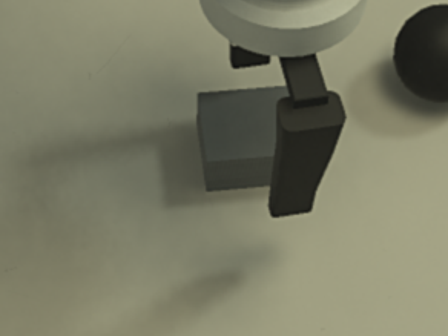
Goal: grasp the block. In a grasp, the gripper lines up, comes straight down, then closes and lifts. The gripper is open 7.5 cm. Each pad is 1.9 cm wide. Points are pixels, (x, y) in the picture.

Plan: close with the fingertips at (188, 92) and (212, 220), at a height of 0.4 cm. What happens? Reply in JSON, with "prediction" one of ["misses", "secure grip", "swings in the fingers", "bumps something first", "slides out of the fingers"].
{"prediction": "secure grip"}
